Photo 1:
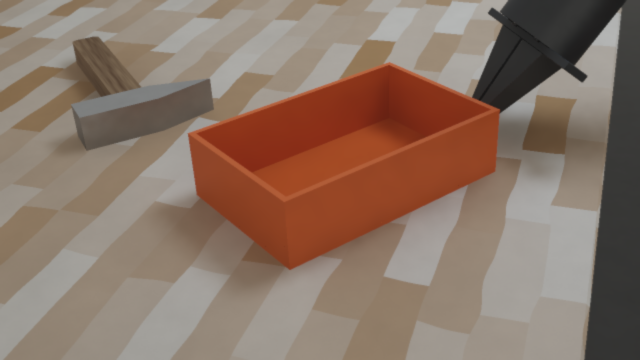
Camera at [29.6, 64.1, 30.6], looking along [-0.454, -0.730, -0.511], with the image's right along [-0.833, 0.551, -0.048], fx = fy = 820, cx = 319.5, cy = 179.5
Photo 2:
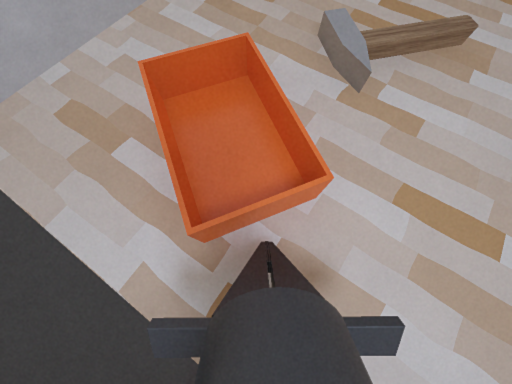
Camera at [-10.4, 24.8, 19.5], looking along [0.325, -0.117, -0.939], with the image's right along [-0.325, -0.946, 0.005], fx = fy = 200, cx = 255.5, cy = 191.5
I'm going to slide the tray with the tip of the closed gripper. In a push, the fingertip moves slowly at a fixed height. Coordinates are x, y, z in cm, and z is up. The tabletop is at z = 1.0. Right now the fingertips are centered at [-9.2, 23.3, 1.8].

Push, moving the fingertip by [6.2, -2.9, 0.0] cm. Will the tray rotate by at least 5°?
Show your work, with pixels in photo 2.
The push goes from [266, 245] to [272, 173].
In photo 2, it goes mostly up.
The center of mass is at [228, 135]. Projected to the push's height, it's at [229, 140].
The push's line passes right of the center of mass.
Pushing up, right of the center of mass, turns it counterclockwise.
Answer: Yes
